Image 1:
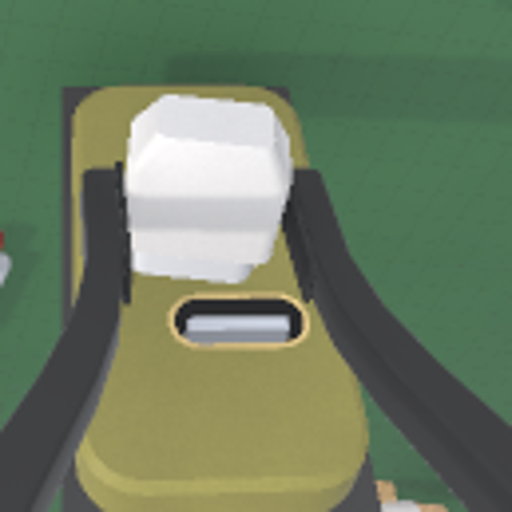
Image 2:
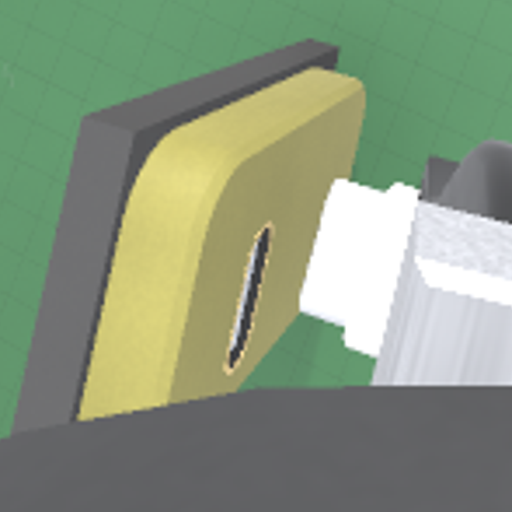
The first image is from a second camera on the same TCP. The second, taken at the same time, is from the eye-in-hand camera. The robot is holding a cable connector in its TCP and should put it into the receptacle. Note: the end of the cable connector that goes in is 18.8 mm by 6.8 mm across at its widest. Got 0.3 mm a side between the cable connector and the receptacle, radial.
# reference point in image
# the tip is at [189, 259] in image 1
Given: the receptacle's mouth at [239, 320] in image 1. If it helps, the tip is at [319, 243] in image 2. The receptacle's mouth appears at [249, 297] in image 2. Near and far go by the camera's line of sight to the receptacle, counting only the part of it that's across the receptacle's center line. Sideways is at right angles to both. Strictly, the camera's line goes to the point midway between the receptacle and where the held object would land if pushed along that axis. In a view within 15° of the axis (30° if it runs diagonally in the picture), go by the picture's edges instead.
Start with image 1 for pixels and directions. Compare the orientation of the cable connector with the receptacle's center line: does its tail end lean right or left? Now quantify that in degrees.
1° right

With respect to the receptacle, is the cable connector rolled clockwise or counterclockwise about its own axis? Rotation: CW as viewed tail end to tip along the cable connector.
Clockwise

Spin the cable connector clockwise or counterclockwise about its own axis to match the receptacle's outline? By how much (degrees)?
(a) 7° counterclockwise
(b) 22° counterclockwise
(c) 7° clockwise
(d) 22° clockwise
a

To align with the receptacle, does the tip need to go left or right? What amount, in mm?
8.9 mm right

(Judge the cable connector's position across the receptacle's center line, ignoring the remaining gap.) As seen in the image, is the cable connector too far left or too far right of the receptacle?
Too far left

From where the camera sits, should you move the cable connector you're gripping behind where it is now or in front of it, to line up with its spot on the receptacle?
In front

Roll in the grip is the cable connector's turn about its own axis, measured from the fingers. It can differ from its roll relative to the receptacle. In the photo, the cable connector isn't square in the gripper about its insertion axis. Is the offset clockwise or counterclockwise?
Clockwise

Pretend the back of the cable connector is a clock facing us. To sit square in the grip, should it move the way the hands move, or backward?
It should move backward, 8°.

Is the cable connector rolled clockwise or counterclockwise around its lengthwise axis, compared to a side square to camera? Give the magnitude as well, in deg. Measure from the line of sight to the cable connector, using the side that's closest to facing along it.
7° counterclockwise

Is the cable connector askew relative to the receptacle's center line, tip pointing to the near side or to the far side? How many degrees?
1° to the near side

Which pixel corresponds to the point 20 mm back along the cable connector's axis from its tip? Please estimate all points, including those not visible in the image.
[205, 174]

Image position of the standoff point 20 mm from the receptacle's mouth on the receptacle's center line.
[257, 242]

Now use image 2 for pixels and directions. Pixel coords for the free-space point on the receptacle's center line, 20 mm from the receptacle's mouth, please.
[386, 343]

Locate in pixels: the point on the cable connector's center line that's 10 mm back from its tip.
[384, 265]

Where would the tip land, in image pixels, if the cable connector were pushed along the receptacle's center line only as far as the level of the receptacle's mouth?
[277, 230]

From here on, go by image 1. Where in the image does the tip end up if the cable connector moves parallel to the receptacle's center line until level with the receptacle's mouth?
[185, 284]
